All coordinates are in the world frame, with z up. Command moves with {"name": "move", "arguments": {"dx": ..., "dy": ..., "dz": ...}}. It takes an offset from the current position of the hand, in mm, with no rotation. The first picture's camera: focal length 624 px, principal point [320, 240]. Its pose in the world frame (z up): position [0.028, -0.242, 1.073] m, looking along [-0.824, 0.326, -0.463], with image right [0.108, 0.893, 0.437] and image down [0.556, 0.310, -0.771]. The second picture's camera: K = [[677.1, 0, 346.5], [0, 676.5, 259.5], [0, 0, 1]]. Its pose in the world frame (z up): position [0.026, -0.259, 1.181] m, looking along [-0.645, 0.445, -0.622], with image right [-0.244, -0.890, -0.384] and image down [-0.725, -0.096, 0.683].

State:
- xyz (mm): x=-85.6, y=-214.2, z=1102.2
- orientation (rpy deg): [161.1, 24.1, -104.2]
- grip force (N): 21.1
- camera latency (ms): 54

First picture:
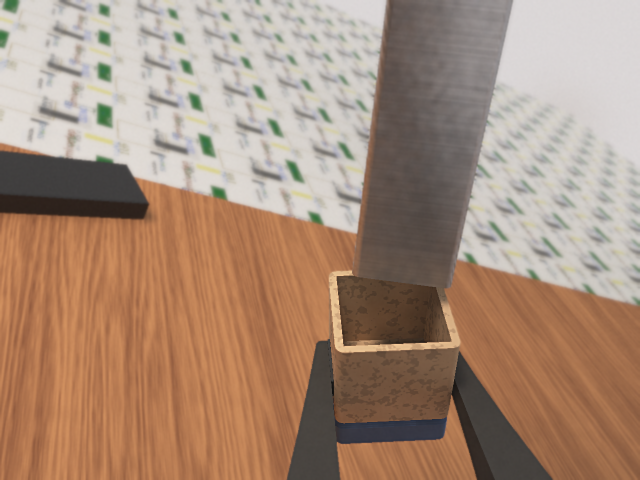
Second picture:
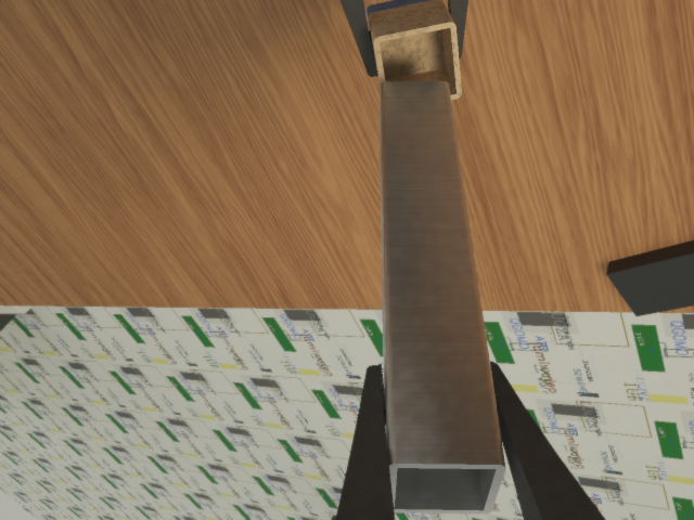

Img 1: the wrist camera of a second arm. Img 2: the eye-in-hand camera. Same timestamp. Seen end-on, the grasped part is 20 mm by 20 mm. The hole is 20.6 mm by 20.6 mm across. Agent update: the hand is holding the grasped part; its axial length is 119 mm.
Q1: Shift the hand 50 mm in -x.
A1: {"name": "move", "arguments": {"dx": -50.0, "dy": 0.0, "dz": 0.0}}
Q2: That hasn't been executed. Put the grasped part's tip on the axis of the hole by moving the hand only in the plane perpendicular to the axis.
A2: {"name": "move", "arguments": {"dx": 10.7, "dy": -3.6, "dz": -2.4}}
